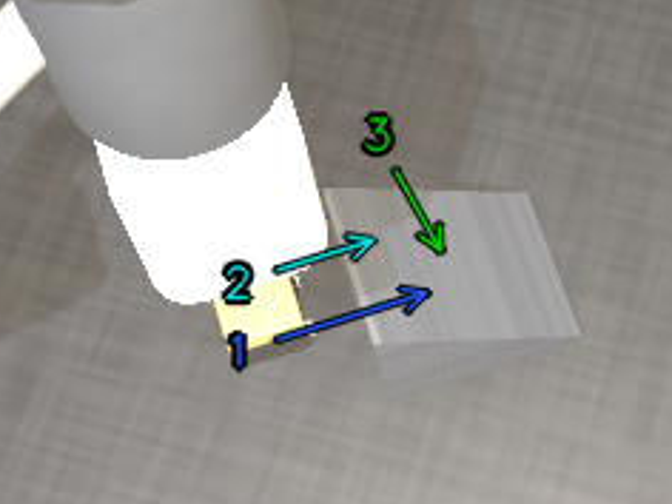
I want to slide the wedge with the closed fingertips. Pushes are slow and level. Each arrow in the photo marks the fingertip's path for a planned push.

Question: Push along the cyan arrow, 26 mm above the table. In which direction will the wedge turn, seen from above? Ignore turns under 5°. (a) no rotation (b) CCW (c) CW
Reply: c
